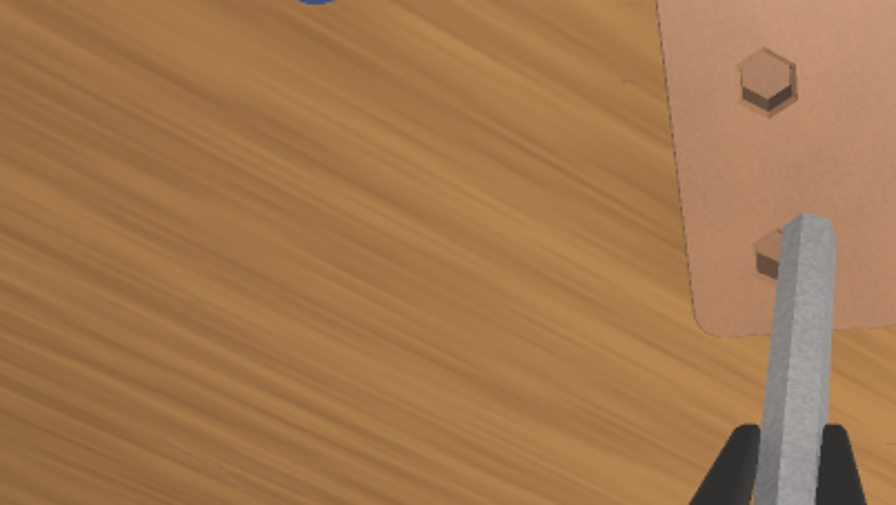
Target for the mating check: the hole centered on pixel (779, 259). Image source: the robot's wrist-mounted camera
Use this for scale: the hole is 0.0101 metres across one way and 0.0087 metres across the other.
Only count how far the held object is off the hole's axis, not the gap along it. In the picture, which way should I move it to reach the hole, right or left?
left

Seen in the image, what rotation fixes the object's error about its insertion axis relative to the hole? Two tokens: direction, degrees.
clockwise 12

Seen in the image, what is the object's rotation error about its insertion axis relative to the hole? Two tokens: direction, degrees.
anticlockwise 12

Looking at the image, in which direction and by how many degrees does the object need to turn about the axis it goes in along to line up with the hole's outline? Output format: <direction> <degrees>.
clockwise 12

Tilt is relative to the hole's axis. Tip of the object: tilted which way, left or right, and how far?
7° to the right

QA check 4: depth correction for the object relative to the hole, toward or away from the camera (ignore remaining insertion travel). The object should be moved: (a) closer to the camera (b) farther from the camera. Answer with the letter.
b

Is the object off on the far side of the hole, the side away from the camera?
No

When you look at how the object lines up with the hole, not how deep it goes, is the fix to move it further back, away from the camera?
Yes

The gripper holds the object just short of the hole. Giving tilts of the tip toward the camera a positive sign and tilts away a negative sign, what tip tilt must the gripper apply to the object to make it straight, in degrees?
-19°

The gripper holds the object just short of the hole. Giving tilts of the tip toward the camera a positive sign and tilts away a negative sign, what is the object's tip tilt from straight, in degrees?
+19°

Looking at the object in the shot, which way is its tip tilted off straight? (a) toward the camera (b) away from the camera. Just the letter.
a
